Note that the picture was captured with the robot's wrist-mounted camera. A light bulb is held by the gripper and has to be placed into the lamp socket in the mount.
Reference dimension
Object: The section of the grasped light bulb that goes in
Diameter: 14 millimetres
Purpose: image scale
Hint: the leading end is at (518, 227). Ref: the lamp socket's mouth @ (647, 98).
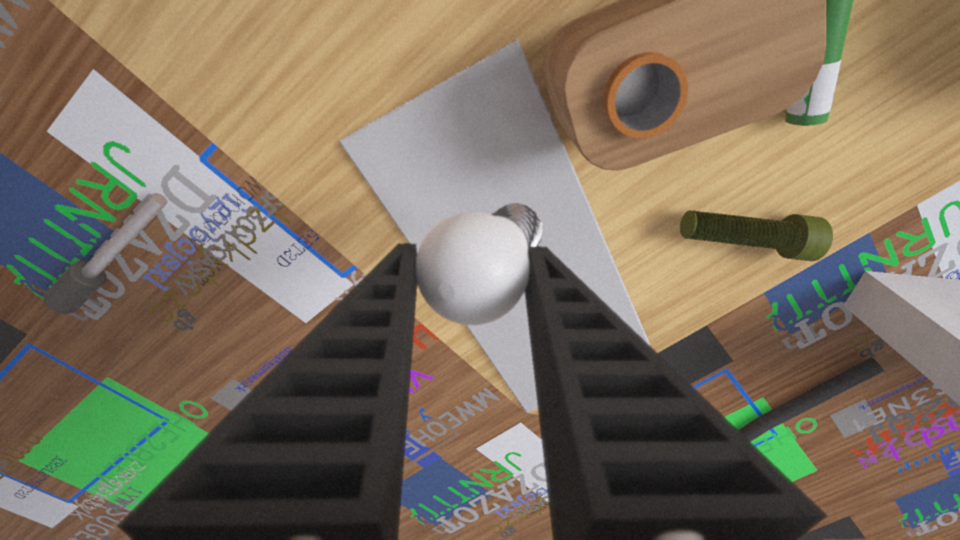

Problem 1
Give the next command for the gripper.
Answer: Swing the light bulb's tail end 25.8° right and 7.8° down in the image, pivoting on its leading end. Shift the light bulb 29.3 mm right and 31.5 mm up in the image. Then push it straight in.
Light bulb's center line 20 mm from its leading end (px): (488, 253)
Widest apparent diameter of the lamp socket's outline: 73 px
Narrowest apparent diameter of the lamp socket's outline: 60 px
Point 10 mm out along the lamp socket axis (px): (663, 108)
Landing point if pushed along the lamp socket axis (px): (516, 222)
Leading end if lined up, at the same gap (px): (652, 101)
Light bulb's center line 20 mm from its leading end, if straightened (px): (528, 268)
